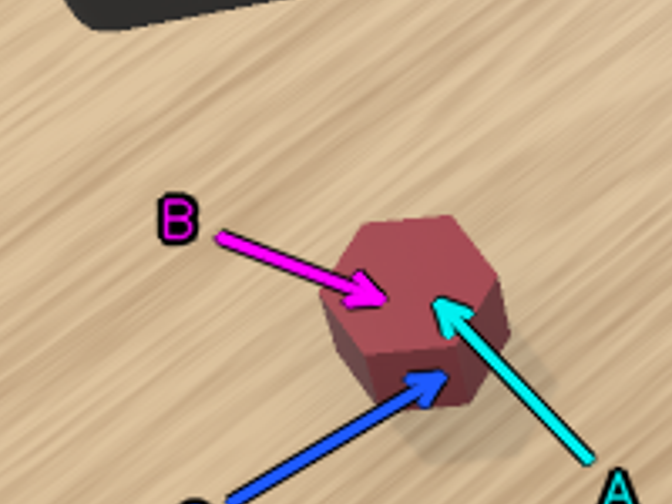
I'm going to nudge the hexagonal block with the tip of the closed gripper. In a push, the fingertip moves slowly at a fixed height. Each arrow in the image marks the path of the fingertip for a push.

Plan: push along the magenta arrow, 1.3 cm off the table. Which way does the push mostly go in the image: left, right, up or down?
right

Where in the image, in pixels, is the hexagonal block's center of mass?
(416, 314)

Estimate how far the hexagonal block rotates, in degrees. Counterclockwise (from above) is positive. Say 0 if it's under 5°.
0
